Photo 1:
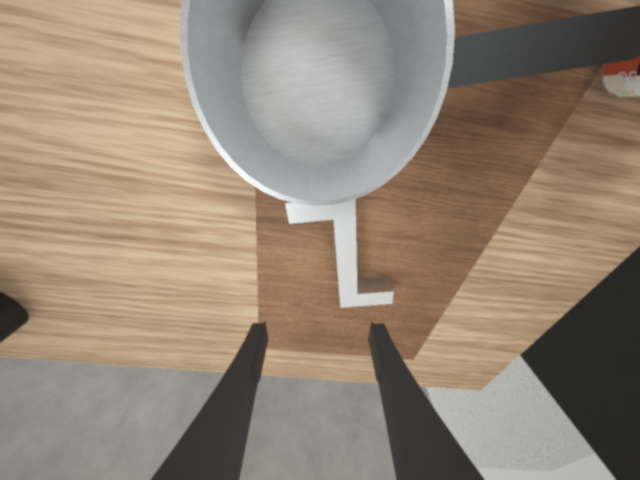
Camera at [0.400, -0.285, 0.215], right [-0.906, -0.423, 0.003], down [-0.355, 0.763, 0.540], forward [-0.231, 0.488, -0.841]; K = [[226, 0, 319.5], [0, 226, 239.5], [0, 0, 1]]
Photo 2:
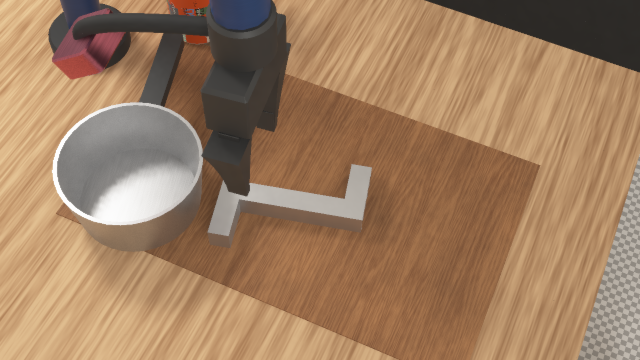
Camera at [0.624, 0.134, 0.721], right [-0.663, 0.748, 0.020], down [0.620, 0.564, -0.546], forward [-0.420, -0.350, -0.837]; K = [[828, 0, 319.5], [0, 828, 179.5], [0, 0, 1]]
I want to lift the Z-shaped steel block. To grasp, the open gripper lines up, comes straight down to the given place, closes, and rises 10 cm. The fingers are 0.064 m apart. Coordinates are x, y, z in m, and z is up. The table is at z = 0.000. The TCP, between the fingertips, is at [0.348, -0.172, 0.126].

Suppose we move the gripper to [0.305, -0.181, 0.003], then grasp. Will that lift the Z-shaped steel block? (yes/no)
yes

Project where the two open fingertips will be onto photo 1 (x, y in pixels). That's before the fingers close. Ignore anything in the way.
[328, 237] and [386, 237]
